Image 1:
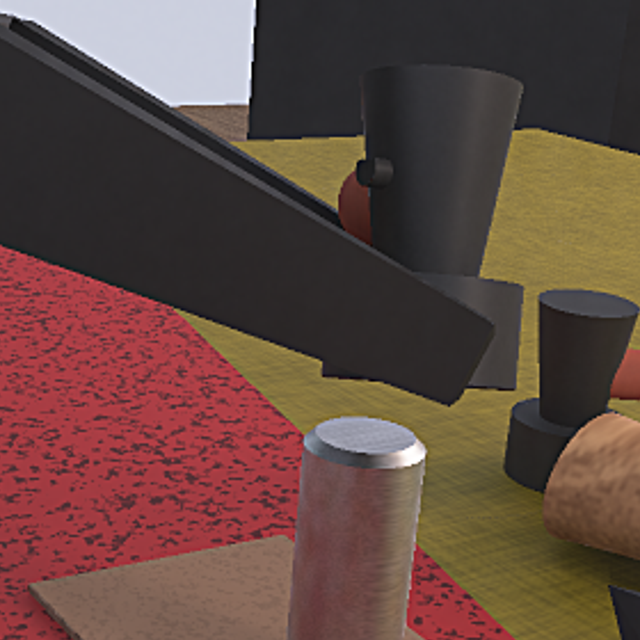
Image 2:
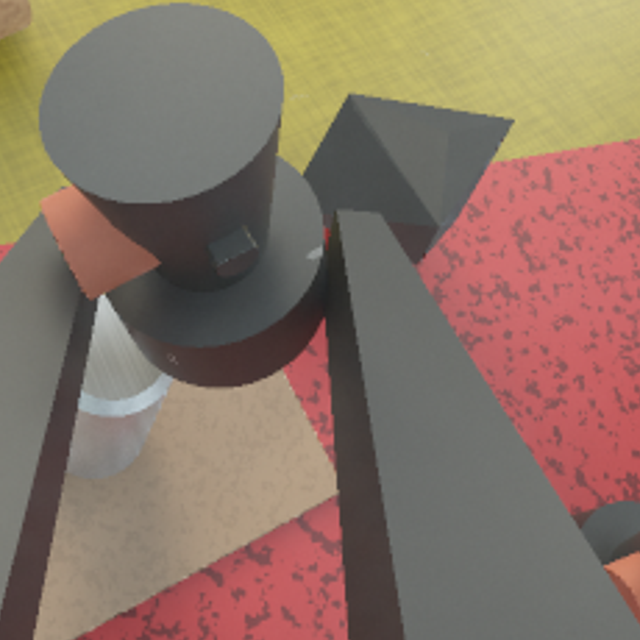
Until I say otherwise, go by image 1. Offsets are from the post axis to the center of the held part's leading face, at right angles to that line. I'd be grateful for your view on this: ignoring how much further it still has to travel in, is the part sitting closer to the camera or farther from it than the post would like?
closer
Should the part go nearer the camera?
No
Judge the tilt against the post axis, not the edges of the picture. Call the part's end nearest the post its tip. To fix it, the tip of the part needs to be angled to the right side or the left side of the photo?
It needs to be angled to the left side.
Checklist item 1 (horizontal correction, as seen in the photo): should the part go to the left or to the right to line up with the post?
Left
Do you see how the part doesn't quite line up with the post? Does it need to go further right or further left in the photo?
It needs to go further left.
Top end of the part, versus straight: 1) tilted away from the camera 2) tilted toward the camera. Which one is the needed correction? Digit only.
2
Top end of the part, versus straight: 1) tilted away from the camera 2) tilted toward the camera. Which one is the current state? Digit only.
1
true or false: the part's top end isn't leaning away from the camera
false
